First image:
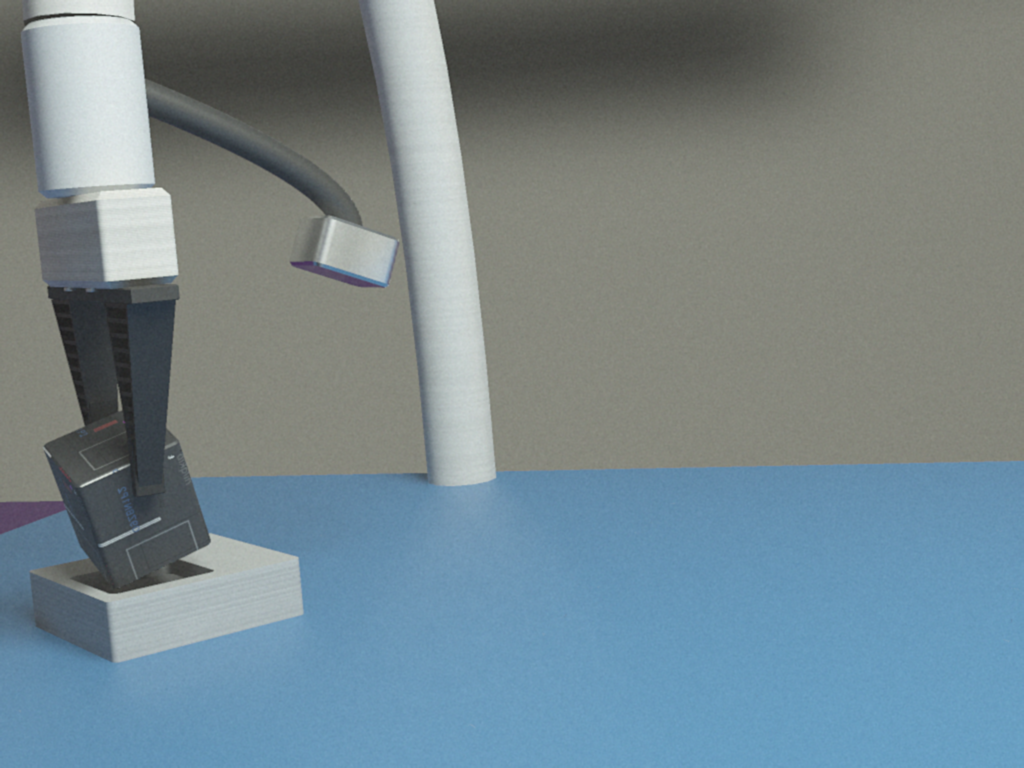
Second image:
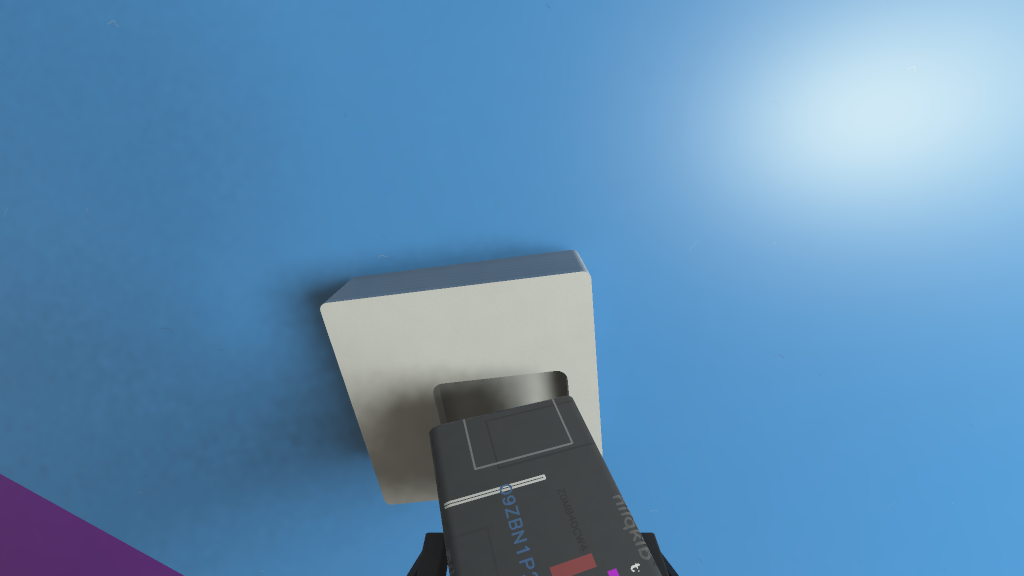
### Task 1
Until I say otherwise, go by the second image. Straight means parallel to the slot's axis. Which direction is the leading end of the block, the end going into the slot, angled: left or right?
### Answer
left
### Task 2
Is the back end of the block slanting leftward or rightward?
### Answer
It slants rightward.
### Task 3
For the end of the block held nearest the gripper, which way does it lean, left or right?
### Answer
right
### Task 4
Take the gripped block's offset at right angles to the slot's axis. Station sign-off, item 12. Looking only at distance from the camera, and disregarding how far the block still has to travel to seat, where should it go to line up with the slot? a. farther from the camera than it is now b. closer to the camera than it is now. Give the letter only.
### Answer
a
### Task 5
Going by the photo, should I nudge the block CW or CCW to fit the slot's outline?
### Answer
Nudge it 7° CCW.
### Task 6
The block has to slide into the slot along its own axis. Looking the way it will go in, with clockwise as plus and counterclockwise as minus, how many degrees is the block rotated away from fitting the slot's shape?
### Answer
+7°
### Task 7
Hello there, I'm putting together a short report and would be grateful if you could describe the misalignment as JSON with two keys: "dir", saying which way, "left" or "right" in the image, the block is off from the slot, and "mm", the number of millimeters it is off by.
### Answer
{"dir": "left", "mm": 1.7}
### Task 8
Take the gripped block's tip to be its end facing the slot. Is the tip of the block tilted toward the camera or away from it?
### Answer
toward
